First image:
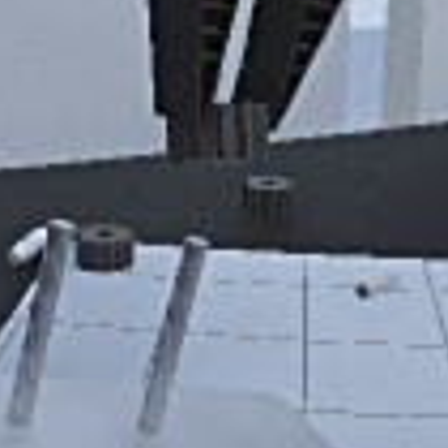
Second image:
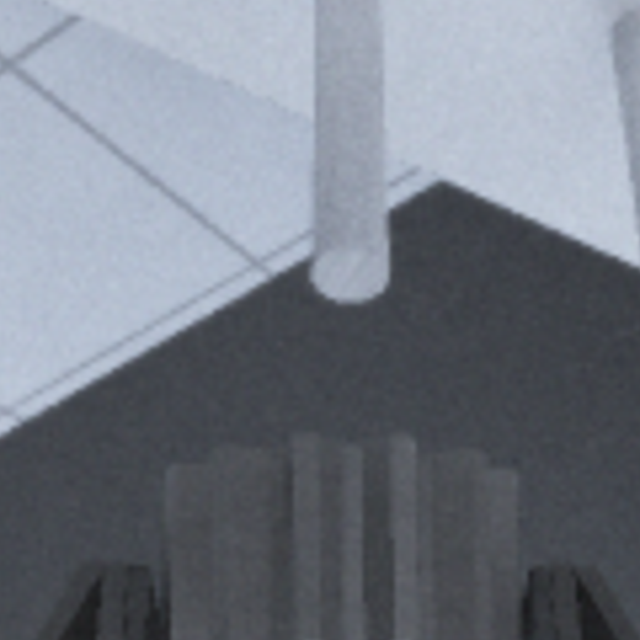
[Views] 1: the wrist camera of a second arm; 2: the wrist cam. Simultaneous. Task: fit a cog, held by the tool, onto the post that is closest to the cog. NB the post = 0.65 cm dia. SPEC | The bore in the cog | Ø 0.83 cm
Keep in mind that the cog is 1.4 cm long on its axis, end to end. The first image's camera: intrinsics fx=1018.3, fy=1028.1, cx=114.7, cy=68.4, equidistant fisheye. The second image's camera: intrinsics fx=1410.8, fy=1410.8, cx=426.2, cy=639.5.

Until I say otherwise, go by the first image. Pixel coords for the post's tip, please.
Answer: (197, 240)
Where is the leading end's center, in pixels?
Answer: (218, 161)
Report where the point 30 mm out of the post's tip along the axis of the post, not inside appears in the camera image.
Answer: (224, 132)
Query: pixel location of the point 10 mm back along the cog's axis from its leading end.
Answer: (216, 123)
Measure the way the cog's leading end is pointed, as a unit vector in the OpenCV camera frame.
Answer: [0.04, 0.99, -0.12]
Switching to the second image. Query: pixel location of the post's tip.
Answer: (350, 275)
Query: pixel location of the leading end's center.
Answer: (341, 488)
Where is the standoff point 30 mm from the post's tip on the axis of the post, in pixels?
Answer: (352, 575)
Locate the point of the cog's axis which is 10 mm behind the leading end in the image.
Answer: (343, 617)
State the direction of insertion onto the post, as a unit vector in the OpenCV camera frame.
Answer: [-0.03, -0.87, 0.50]
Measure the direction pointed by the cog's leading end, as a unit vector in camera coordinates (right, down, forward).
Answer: [-0.02, -0.99, 0.17]
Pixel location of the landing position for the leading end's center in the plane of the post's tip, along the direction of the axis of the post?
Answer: (341, 276)
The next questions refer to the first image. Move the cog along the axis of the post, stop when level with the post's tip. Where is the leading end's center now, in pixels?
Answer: (198, 240)
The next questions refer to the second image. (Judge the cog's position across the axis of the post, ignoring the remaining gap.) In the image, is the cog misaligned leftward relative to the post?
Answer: Yes
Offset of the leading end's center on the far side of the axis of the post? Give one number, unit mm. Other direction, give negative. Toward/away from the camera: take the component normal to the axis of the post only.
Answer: 0.1
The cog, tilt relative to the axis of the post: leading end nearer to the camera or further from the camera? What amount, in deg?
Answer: 20° nearer
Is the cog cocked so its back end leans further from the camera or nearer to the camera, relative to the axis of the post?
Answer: further
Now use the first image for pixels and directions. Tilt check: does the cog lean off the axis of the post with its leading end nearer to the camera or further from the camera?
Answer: nearer
